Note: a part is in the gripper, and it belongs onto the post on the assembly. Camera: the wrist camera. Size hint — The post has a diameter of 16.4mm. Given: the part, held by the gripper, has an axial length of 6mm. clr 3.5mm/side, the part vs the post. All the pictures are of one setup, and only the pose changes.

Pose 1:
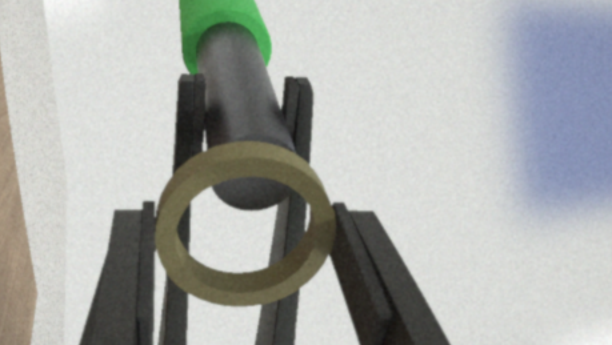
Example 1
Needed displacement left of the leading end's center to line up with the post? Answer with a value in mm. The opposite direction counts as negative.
-3

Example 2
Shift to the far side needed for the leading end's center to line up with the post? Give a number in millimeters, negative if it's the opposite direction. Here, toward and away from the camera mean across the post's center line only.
-3
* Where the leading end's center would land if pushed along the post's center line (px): (238, 193)

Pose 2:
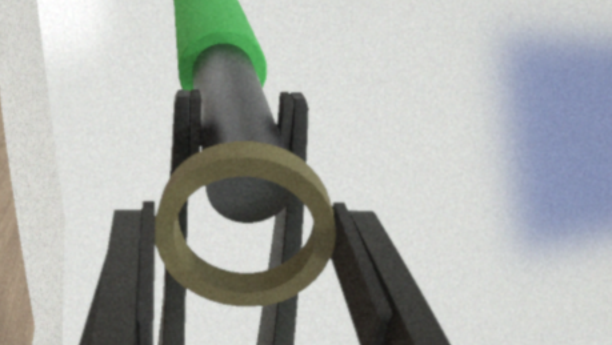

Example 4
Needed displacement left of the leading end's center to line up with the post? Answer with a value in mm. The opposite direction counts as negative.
-2

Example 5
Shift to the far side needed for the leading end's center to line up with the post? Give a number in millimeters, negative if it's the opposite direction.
-2
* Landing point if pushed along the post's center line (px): (241, 197)
